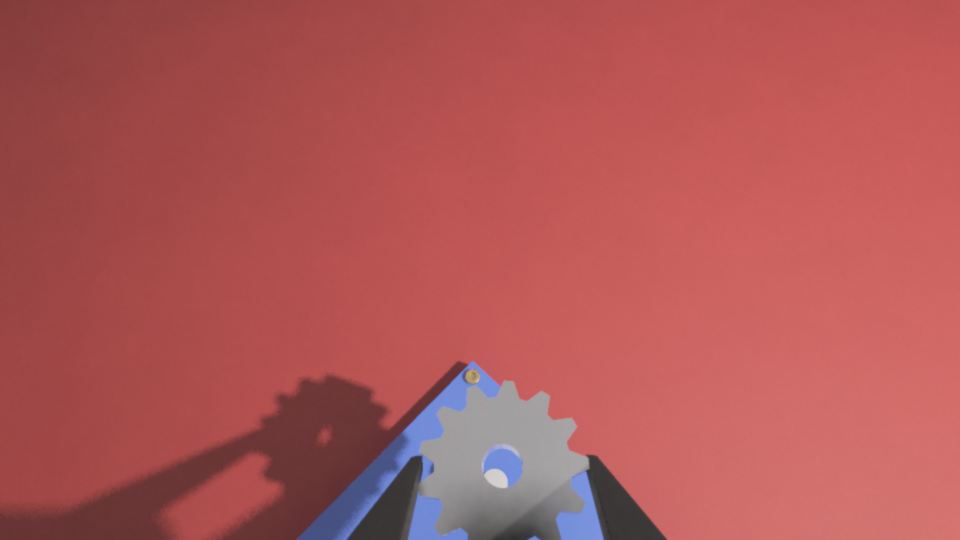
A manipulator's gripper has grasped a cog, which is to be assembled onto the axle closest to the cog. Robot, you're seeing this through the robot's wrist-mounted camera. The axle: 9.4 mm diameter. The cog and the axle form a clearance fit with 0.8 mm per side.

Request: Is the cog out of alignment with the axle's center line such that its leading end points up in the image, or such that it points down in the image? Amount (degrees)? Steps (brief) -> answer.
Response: Leading end at (502, 469)
10 mm back along its center line: (502, 464)
If it were straight, that would be at (502, 464)
The difference has a component of 0.0 px down in the image
At about 4.09 px/mm, that's 0.0 / 4.09 = 0.0 mm
Its top leans asin(0.0 / 10) = 0° that way
Final answer: 0°

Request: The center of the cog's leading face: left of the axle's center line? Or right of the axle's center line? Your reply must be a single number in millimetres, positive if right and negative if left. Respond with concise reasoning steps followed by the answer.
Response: Leading end at (502, 469), axle at (494, 482)
Gap along the axis ≈ 43.8 mm
Pushed straight on, it lands at (503, 482)
Its miss has a component of 8.5 px right
Scale that way ≈ 2.79 px/mm
Offset = 8.5 / 2.79 = 3.0 mm
Final answer: 3.0

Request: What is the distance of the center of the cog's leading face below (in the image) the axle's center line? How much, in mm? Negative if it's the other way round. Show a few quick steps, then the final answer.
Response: Leading end at (502, 469), axle at (494, 482)
Gap along the axis ≈ 43.8 mm
Pushed straight on, it lands at (503, 482)
Its miss has a component of 0.2 px down in the image
Scale that way ≈ 3.03 px/mm
Offset = 0.2 / 3.03 = 0.1 mm
Final answer: 0.1
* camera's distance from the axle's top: 19.1 cm
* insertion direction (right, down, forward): [0.03, 0.47, 0.88]
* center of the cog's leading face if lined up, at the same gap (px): (491, 468)
